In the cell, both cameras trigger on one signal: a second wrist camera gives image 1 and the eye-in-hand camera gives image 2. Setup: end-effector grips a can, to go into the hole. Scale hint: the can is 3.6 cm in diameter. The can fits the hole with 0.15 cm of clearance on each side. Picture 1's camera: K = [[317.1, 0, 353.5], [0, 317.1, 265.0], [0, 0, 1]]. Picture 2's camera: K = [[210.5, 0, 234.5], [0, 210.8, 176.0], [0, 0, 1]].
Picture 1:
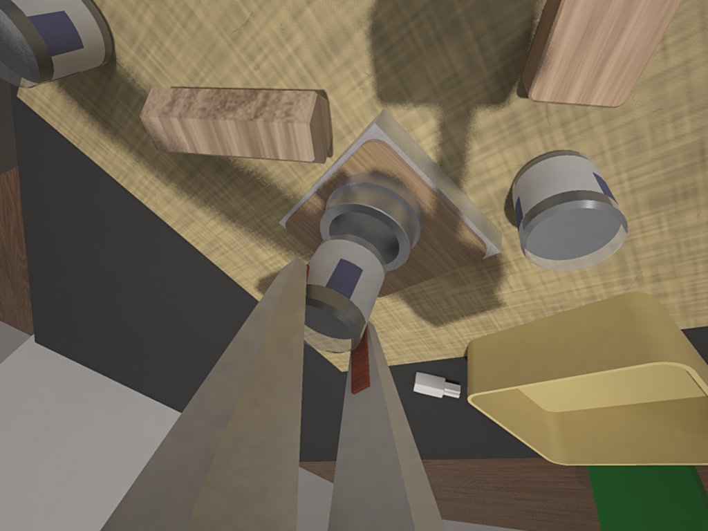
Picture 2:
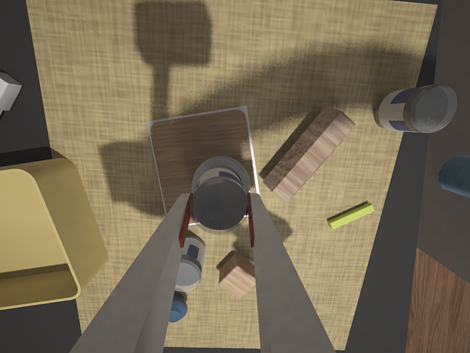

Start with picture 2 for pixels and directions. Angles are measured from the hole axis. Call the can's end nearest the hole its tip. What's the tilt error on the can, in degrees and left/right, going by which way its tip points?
4° left
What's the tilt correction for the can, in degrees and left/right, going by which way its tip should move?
4° right
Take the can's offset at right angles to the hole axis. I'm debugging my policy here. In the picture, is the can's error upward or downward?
Upward
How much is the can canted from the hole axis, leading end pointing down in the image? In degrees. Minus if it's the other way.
-5
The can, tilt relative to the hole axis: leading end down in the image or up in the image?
Up
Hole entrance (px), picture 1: (363, 241)
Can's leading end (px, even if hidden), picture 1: (353, 259)
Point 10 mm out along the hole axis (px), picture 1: (356, 255)
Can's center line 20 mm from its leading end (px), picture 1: (338, 287)
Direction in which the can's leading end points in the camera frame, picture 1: [0.33, -0.67, 0.67]
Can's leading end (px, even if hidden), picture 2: (219, 188)
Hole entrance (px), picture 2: (220, 188)
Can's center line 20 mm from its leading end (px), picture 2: (219, 196)
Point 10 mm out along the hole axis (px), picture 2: (219, 190)
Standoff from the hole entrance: 13 mm
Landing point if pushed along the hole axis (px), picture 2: (220, 186)
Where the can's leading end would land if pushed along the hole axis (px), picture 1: (361, 242)
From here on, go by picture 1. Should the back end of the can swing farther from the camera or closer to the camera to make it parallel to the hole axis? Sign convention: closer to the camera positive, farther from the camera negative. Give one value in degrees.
-6
